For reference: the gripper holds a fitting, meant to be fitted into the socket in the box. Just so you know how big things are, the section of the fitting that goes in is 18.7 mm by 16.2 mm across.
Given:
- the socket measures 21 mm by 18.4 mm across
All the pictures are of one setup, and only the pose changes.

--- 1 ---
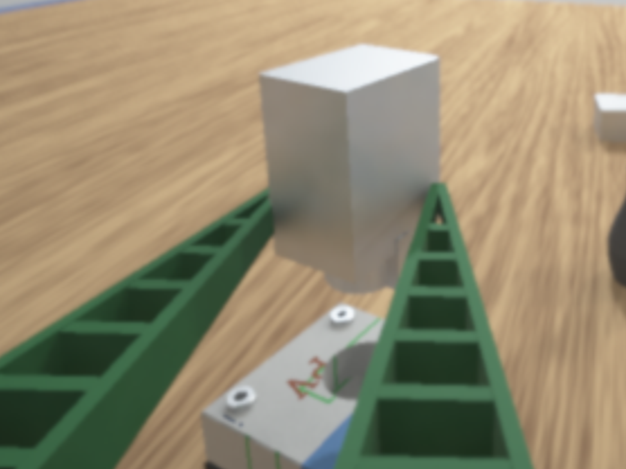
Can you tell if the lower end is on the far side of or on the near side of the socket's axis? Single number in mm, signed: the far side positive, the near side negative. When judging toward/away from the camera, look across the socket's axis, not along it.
-0.7
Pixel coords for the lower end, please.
(364, 272)

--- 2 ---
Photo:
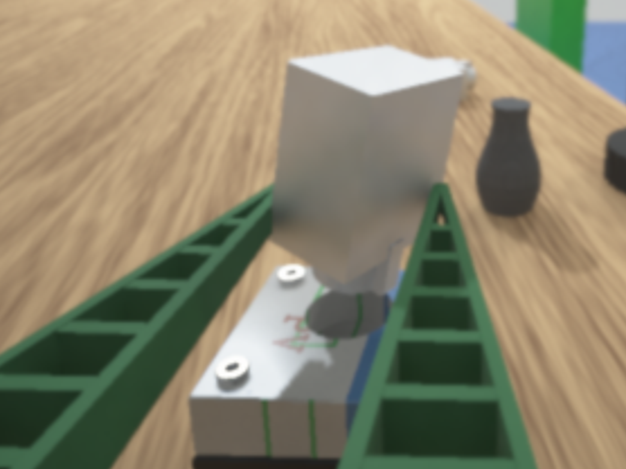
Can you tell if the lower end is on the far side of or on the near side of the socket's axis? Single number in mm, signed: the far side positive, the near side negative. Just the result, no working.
+2.0
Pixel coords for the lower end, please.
(350, 271)

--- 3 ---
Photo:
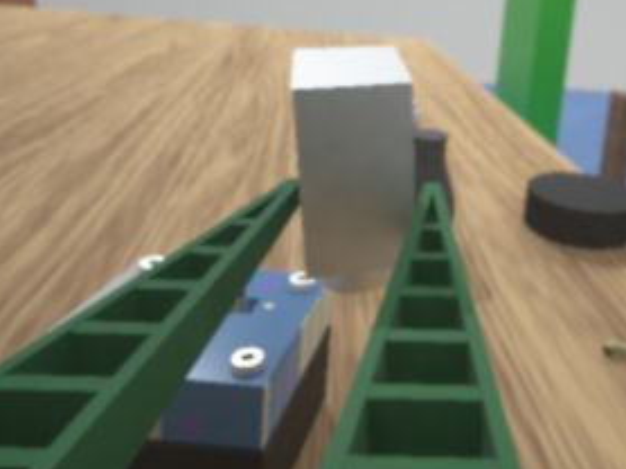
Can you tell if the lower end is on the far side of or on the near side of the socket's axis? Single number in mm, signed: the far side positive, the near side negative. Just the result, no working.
-11.4
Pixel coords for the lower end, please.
(358, 272)

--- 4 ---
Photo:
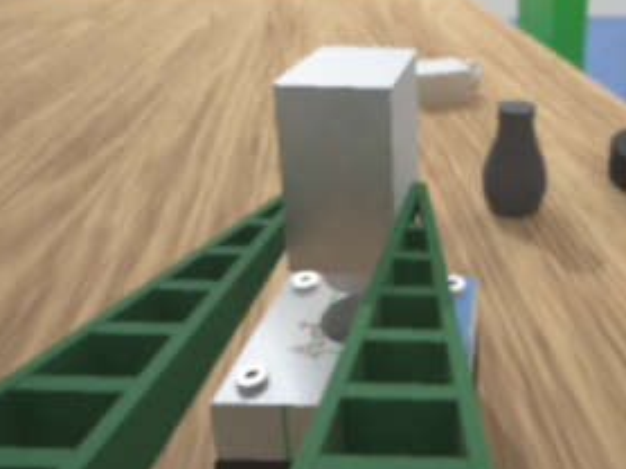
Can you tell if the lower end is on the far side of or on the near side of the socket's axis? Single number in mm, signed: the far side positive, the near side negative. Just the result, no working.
0.0
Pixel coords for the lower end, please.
(361, 272)

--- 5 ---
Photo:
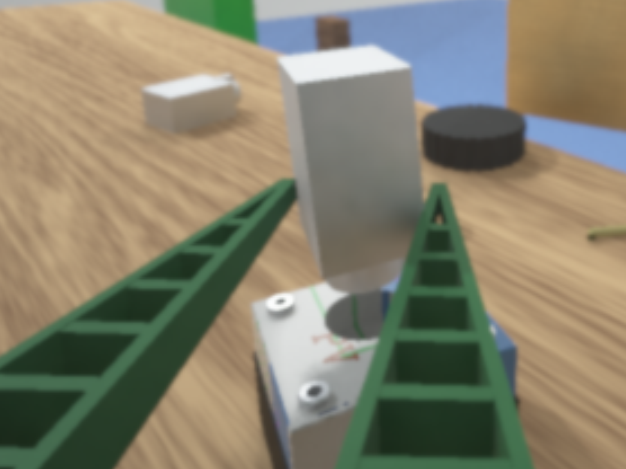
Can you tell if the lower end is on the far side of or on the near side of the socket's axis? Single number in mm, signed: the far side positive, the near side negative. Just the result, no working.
-3.0
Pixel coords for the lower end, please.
(364, 273)

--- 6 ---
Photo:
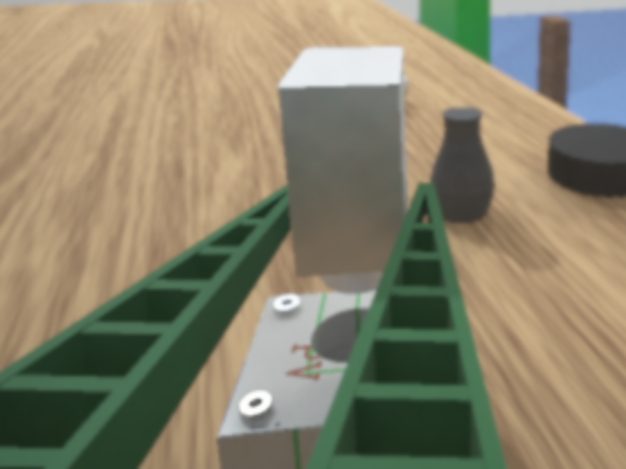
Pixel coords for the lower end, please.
(360, 272)

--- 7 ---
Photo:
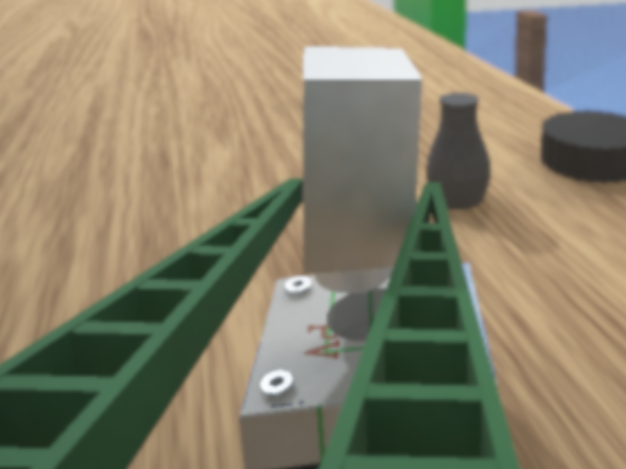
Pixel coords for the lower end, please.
(353, 273)

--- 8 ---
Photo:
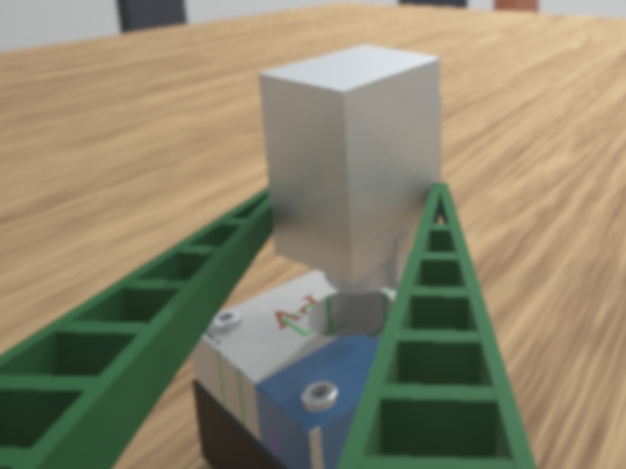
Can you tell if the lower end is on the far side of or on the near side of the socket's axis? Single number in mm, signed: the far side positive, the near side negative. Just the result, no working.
-2.2
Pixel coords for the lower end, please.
(364, 272)
